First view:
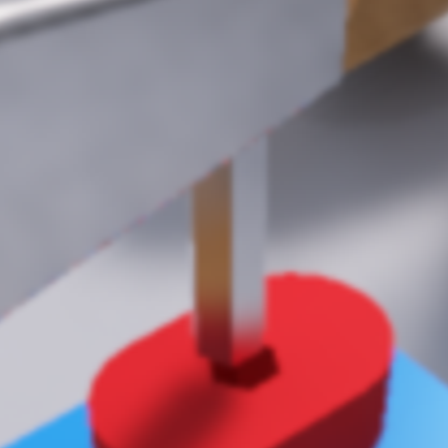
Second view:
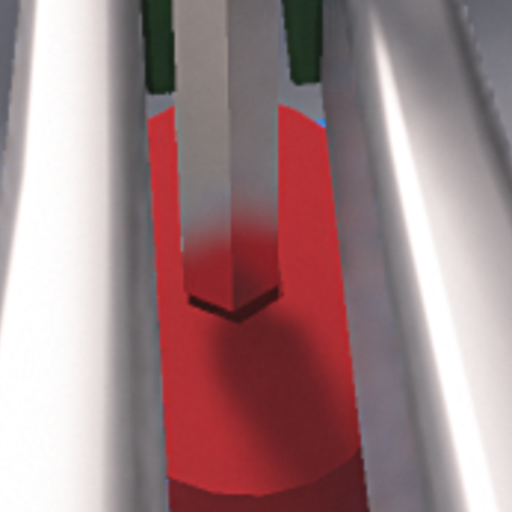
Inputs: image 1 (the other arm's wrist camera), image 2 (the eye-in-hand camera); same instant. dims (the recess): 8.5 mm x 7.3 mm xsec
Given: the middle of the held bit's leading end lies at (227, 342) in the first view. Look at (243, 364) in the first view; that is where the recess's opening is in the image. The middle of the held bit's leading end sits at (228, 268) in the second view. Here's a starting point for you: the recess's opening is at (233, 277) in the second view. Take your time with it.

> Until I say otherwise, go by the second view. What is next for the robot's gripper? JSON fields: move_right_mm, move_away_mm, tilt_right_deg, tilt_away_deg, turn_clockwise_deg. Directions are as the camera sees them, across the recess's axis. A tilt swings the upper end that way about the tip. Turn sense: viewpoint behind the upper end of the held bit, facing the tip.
{"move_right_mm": 0.3, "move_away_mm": 1.9, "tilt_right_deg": 0, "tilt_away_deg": 1, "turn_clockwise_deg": -1}
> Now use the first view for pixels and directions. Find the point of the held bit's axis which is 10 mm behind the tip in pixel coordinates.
(226, 268)
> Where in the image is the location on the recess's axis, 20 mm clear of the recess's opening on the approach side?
(246, 213)
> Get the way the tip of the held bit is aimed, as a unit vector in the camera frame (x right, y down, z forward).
[0.04, 0.64, 0.76]
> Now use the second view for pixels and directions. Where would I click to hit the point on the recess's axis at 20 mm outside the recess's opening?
(230, 114)
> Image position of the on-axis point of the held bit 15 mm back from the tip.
(226, 147)
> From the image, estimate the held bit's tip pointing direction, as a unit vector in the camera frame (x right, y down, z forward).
[0.01, 0.73, 0.68]
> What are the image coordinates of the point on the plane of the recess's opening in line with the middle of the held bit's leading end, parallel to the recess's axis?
(229, 298)
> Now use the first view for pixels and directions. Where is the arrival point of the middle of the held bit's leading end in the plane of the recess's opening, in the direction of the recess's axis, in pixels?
(227, 369)
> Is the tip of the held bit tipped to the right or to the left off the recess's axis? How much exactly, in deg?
0 degrees
